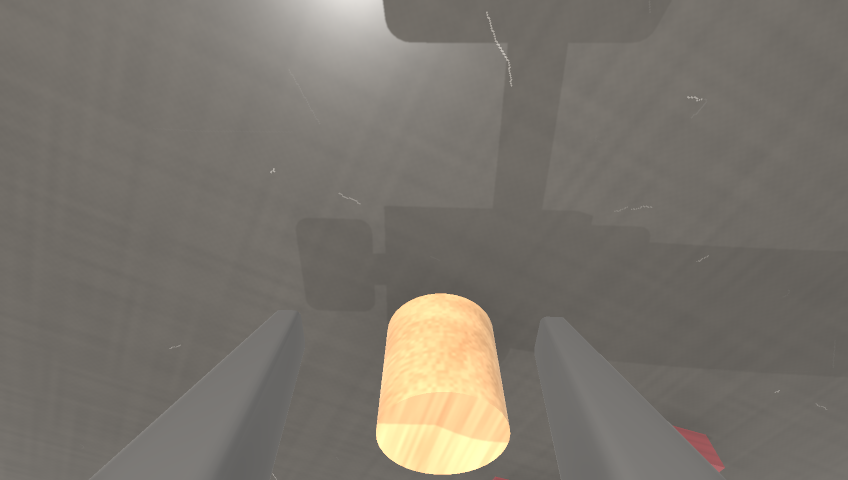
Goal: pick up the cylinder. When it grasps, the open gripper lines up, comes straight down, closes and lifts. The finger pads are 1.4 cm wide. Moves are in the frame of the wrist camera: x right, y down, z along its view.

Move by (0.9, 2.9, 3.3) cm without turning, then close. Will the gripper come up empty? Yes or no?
No

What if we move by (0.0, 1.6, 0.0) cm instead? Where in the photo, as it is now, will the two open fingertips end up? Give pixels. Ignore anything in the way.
(303, 387) and (537, 393)
